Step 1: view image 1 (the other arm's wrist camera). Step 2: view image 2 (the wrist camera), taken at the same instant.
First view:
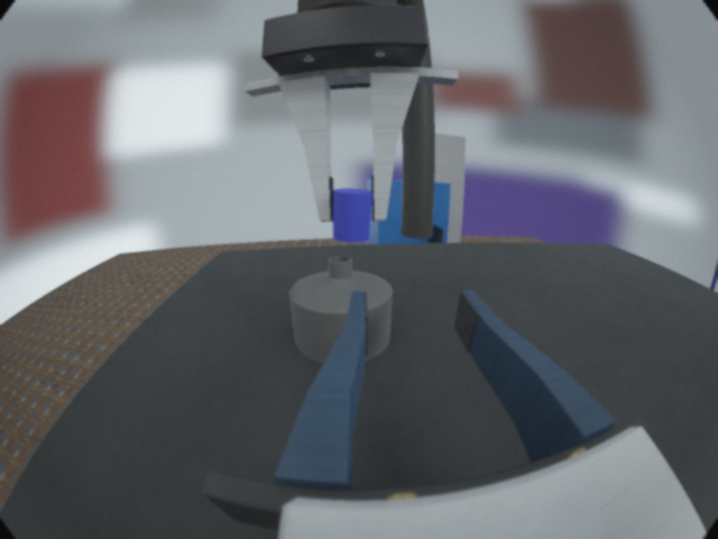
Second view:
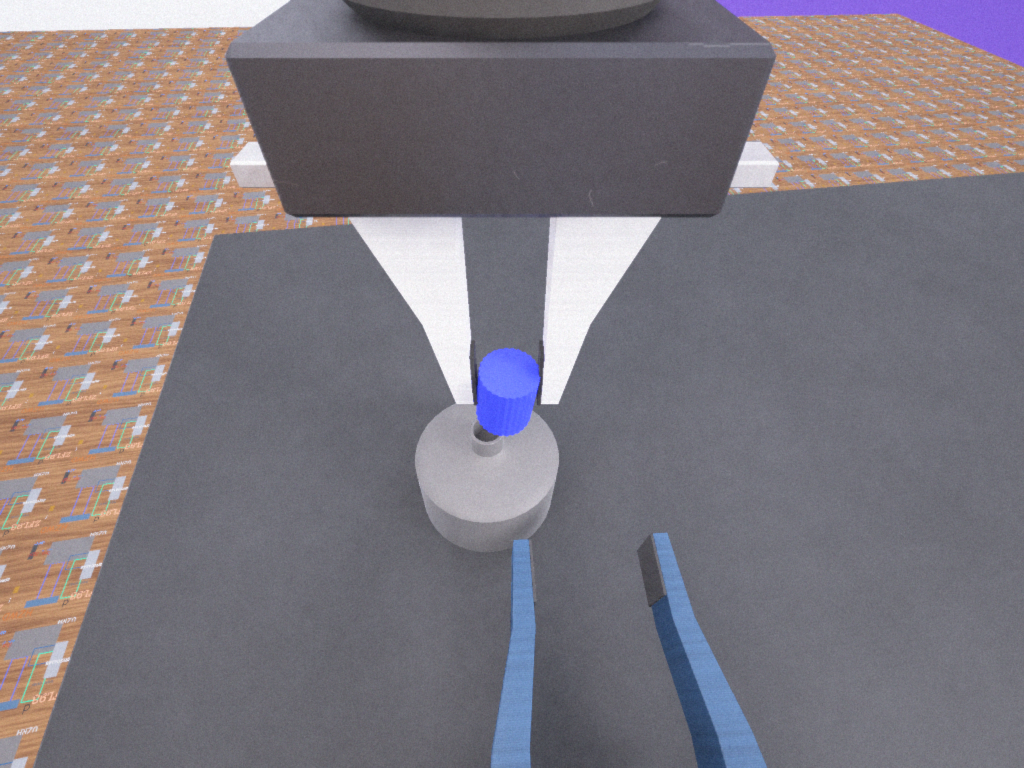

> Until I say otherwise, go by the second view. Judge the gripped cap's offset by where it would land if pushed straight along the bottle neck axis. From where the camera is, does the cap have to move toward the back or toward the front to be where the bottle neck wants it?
back
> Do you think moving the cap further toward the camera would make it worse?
Yes
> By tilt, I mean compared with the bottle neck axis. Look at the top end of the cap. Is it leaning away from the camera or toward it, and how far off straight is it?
Toward the camera, 5.1 degrees
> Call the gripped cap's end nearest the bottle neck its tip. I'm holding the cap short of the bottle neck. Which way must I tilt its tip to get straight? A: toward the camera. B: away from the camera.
A
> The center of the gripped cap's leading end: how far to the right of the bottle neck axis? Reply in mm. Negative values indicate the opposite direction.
+6.2
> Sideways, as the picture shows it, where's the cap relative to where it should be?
Too far right
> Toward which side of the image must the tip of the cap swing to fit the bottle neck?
Right
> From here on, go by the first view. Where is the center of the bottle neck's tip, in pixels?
(340, 259)
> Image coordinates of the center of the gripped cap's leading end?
(350, 236)
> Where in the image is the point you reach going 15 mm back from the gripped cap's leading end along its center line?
(352, 210)
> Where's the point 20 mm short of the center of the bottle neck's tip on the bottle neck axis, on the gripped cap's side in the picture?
(339, 224)
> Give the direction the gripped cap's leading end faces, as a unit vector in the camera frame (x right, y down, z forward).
[-0.06, 0.91, 0.41]
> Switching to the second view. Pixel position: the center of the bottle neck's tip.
(487, 429)
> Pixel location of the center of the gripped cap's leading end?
(503, 412)
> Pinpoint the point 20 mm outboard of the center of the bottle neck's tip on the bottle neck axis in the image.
(486, 398)
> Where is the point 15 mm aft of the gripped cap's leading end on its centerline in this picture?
(506, 390)
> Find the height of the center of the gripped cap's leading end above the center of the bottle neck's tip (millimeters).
13.1
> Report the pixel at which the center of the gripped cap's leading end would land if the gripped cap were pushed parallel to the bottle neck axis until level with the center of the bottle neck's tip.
(502, 431)
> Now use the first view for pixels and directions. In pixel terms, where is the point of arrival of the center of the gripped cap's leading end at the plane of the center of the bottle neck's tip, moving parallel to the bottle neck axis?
(351, 259)
